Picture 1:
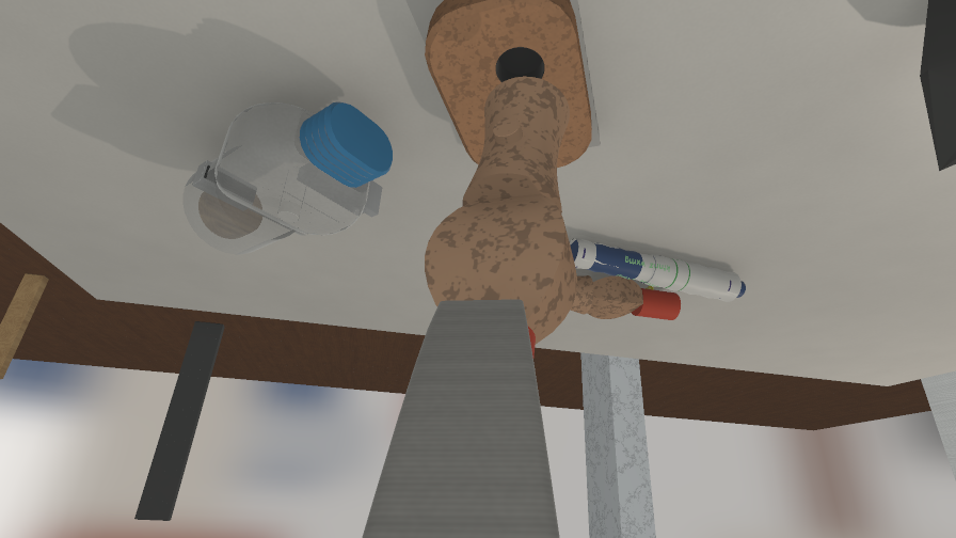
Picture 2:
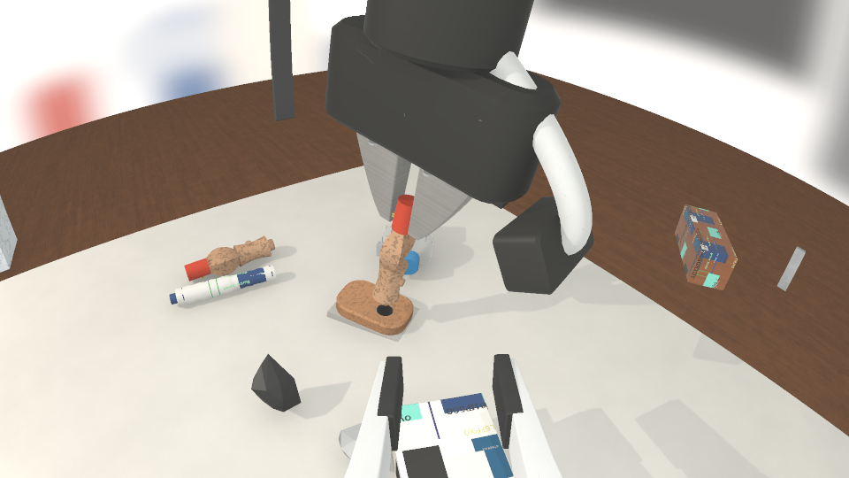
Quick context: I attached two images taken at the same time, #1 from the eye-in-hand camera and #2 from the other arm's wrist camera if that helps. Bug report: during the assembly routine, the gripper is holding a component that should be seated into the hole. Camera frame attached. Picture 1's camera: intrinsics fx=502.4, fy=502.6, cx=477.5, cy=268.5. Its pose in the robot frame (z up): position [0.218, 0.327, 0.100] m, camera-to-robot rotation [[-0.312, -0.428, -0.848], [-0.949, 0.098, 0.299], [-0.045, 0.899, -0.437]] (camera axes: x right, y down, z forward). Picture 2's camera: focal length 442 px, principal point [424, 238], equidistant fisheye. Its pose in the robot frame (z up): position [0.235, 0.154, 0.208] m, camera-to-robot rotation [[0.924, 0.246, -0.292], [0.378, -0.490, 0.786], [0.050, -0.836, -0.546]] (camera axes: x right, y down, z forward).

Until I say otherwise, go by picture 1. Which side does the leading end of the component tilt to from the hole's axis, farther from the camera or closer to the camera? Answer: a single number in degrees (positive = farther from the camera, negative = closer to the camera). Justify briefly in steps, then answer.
If it were straight, the component would be seen about 40° from end-on
It's seen about 36° from end-on
Its back end leans 40 - 36 = 4° closer to the camera, so its leading end points farther from the camera
Final answer: 4

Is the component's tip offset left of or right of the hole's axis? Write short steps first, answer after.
Leading end at [528, 99], hole at [520, 69]
Gap along the axis ≈ 10.1 mm
Pushed straight in, it lands at [530, 68]
Its miss has a component of 10.0 px right
Scale that way ≈ 4.48 px/mm
Offset = 10.0 / 4.48 = 2.2 mm
Final answer: Right

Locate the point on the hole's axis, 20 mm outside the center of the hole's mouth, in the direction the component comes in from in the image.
[516, 132]

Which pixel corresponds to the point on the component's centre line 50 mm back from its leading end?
[498, 296]

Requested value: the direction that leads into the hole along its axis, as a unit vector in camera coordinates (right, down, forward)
[0.08, -0.85, 0.52]

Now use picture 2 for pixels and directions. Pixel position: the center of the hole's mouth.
[384, 310]

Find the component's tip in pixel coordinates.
[384, 300]

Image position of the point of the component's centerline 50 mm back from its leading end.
[400, 238]

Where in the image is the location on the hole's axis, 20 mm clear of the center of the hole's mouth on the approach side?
[387, 287]

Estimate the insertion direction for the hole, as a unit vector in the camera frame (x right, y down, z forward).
[-0.14, 0.81, 0.57]

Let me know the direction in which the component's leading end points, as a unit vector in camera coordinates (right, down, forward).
[-0.24, 0.80, 0.54]

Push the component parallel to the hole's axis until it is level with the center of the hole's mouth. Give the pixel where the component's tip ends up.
[382, 311]

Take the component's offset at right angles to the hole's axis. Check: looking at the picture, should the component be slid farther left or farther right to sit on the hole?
Farther right

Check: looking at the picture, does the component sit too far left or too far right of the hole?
Too far left

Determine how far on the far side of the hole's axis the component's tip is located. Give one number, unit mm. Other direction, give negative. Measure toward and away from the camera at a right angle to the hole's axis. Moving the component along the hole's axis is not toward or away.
-1.9

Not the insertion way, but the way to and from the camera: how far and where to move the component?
1.9 mm farther from the camera
